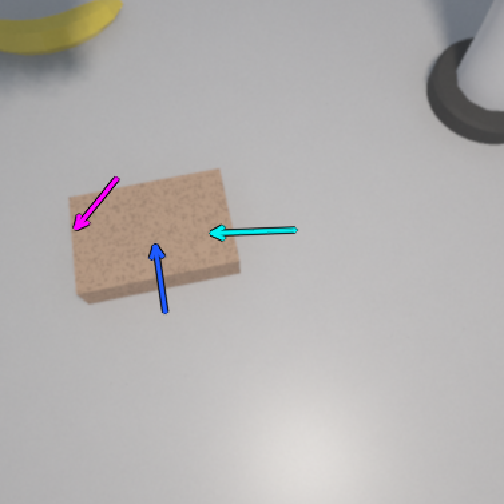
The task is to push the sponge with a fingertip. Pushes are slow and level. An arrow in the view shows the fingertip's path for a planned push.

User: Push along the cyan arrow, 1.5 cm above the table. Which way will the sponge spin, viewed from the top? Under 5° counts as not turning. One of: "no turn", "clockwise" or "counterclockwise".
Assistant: no turn

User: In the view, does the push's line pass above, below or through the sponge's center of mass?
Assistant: Through it

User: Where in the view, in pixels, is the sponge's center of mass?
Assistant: (155, 235)

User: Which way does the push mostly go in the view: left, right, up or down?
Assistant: left

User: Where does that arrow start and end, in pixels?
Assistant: From (294, 229) to (212, 233)
